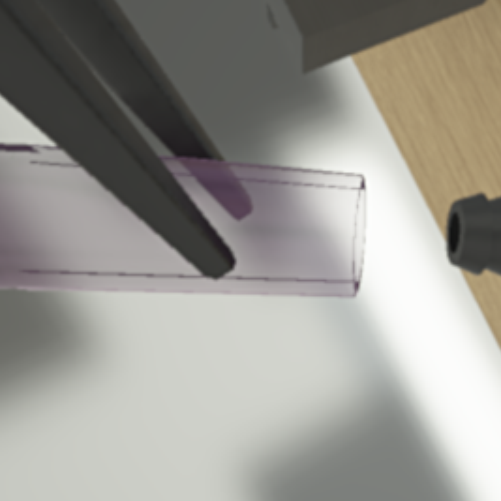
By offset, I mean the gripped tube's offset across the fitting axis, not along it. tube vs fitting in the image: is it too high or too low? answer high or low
low
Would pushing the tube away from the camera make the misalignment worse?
No
